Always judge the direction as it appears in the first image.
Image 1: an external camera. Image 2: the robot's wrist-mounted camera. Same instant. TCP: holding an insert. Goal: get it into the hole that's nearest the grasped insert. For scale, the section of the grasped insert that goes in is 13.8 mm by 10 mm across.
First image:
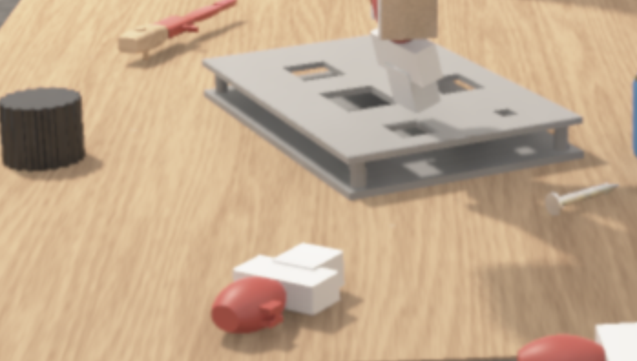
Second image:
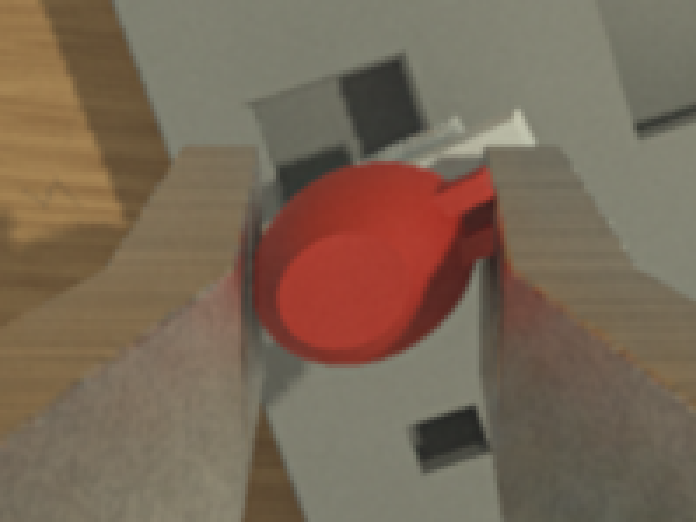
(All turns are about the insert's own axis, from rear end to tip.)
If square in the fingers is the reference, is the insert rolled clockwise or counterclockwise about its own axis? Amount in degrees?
counterclockwise, 25.6 degrees

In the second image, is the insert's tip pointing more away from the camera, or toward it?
away
